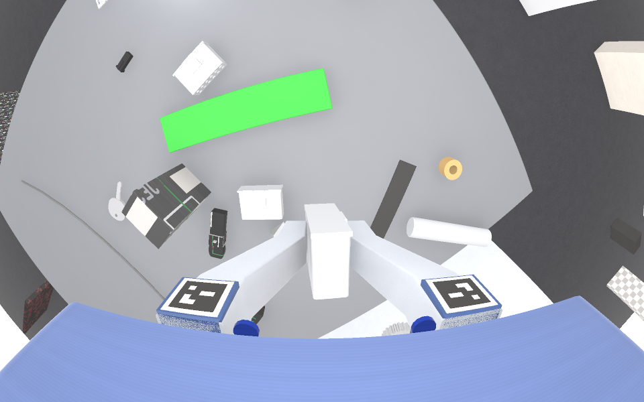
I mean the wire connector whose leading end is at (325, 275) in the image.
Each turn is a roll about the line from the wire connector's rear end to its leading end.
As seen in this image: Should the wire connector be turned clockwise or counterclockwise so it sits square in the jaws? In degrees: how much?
6° clockwise
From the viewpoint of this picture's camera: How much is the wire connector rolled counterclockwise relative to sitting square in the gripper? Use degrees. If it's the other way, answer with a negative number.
6
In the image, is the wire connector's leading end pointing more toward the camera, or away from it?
away
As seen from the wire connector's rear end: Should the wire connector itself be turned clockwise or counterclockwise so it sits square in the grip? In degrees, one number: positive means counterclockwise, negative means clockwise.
-6
